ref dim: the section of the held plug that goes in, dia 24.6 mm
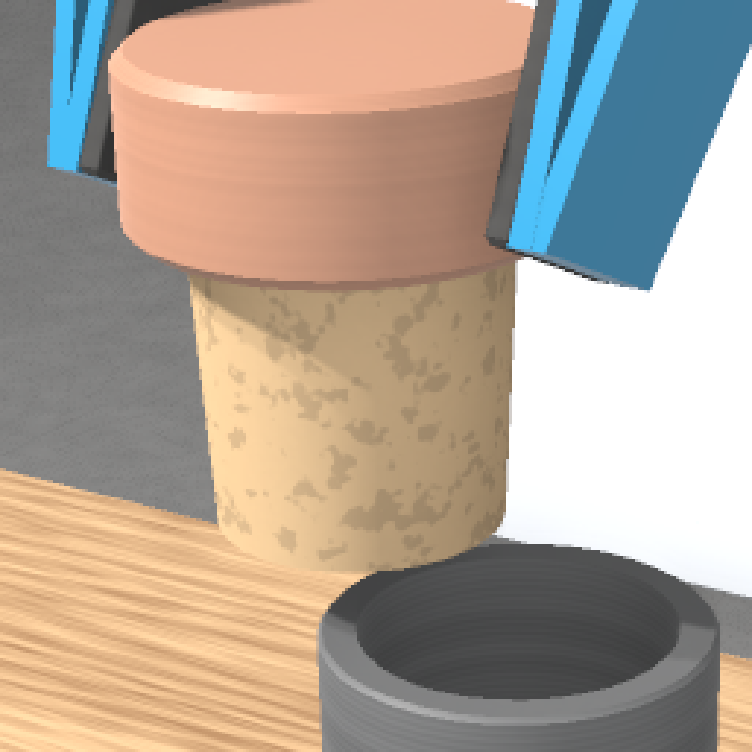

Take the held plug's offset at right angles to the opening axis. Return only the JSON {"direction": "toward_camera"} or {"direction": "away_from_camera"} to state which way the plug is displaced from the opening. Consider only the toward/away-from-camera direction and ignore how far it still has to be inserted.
{"direction": "away_from_camera"}

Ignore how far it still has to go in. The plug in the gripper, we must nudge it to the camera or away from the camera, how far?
To the camera, 7.9 mm.

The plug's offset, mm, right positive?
-11.9 mm
